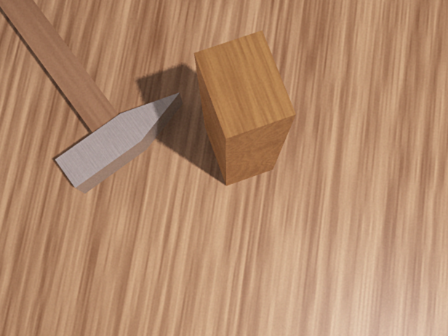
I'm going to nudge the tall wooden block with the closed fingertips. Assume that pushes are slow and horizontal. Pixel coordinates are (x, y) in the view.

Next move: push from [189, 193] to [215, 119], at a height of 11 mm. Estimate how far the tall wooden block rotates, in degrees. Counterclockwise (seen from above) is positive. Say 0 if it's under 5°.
-26
